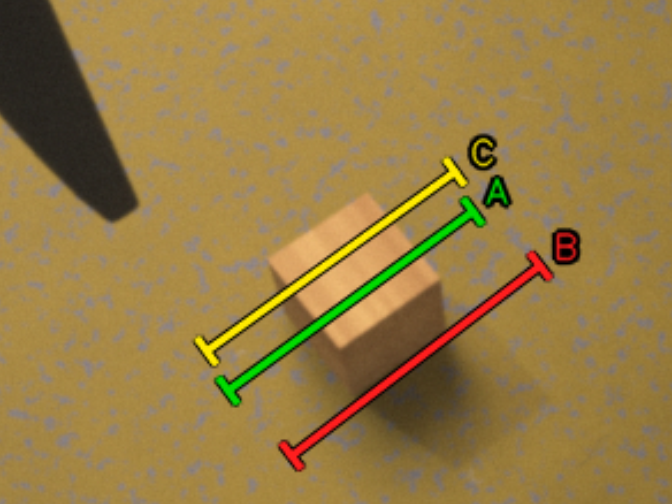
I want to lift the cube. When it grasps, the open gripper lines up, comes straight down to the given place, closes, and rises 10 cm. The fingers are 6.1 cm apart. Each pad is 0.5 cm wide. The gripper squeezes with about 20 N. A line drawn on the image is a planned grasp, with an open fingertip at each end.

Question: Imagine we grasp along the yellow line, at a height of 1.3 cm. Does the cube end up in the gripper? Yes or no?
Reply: Yes
